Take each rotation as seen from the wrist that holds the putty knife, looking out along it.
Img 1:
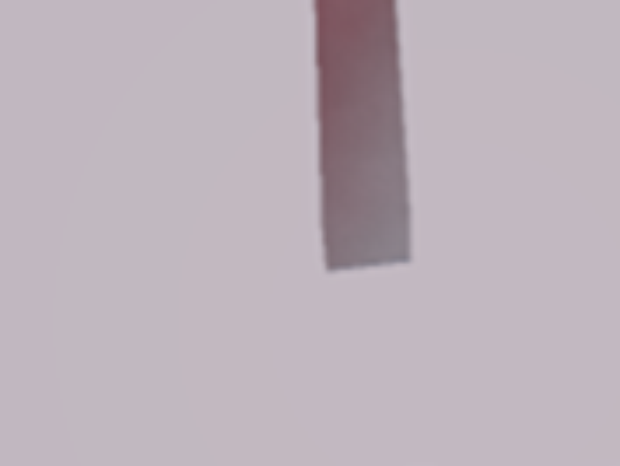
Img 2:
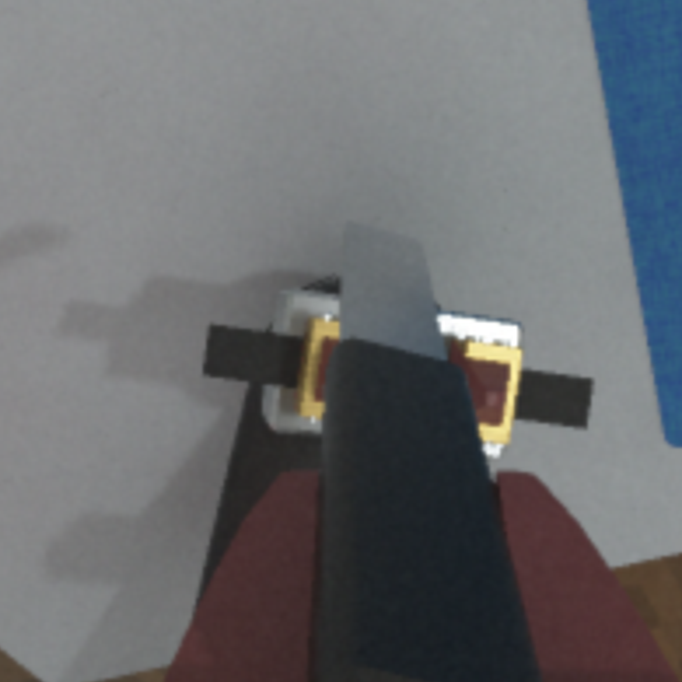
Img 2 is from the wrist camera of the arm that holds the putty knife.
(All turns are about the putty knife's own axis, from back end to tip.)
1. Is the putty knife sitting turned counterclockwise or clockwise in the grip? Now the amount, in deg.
clockwise, 16°
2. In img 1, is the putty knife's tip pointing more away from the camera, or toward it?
toward
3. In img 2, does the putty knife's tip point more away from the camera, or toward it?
away
